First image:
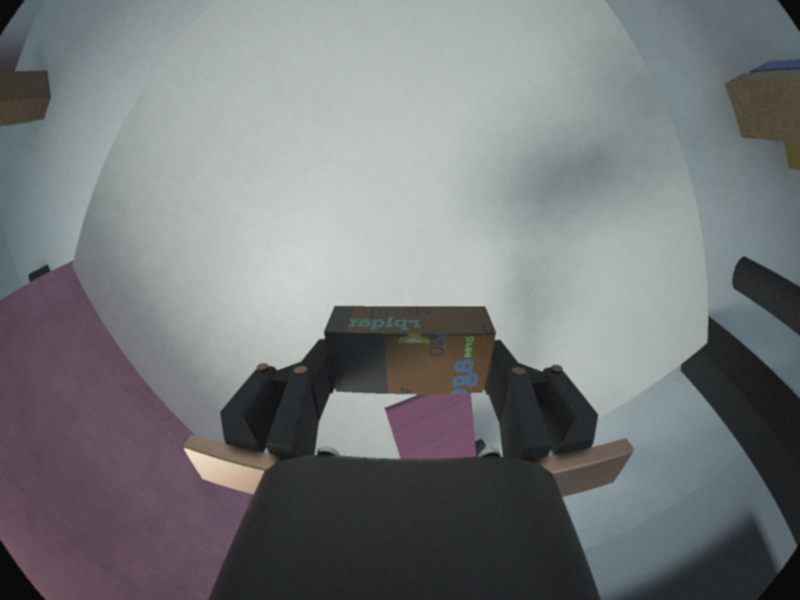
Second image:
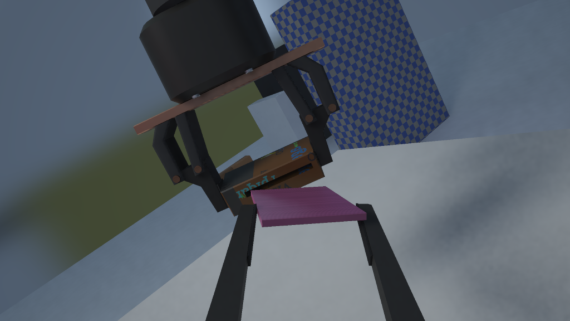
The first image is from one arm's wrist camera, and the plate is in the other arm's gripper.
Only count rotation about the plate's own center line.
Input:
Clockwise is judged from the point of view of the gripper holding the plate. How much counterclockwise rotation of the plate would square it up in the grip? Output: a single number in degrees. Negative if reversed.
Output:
-1.5

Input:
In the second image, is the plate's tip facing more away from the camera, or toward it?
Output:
away
